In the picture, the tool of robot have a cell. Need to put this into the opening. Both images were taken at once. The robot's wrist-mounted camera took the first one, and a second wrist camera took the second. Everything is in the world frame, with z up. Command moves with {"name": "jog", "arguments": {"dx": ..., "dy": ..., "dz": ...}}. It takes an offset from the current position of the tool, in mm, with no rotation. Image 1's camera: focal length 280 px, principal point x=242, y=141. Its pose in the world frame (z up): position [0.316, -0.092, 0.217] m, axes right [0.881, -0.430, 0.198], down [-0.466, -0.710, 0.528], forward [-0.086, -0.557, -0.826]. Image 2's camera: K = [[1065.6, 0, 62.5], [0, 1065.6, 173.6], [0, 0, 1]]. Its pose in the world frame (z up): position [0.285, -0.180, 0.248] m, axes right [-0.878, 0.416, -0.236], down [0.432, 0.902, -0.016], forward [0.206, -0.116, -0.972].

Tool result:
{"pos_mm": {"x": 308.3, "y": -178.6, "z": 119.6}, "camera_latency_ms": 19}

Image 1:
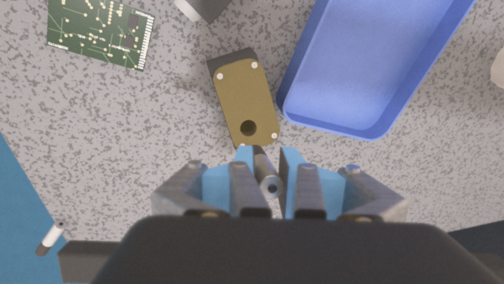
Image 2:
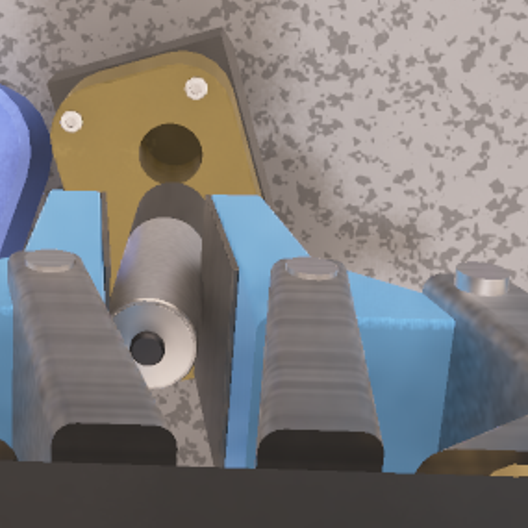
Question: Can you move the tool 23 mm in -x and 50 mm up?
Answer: {"name": "jog", "arguments": {"dx": -23.0, "dy": 0.0, "dz": 50.0}}

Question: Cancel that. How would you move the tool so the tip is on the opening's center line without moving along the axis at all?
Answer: {"name": "jog", "arguments": {"dx": 4.3, "dy": 1.3, "dz": -0.7}}

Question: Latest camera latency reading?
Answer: 19 ms
